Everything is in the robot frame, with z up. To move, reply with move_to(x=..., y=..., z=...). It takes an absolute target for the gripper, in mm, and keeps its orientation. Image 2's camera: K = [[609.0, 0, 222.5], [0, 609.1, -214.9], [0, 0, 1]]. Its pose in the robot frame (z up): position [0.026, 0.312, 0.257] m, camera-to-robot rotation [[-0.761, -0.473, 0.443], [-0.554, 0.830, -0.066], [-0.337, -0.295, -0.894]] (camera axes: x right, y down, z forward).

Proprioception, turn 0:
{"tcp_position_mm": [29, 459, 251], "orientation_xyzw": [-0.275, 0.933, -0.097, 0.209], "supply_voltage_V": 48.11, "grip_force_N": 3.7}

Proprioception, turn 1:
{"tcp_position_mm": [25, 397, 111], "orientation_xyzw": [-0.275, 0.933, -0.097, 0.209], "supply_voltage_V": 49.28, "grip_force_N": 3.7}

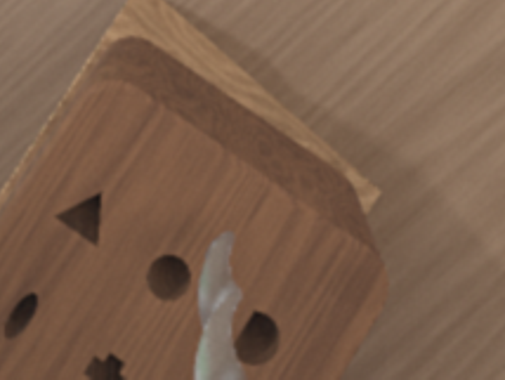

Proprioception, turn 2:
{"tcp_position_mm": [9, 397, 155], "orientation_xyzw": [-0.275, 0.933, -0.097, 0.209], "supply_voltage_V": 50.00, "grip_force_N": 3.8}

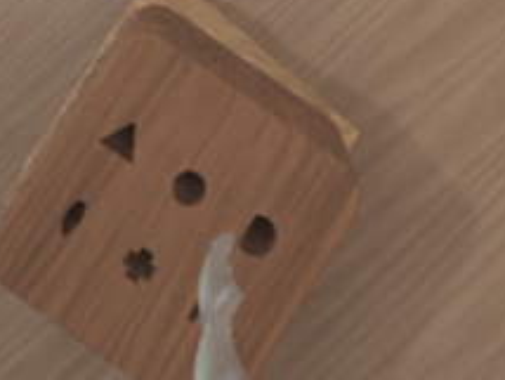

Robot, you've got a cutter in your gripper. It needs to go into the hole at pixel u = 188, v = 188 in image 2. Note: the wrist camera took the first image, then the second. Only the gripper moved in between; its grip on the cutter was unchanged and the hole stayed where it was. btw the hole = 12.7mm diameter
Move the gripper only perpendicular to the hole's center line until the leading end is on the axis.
move_to(x=9, y=418, z=155)
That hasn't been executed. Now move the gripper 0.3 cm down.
move_to(x=9, y=397, z=152)
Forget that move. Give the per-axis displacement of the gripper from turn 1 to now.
[-16, 0, 44]
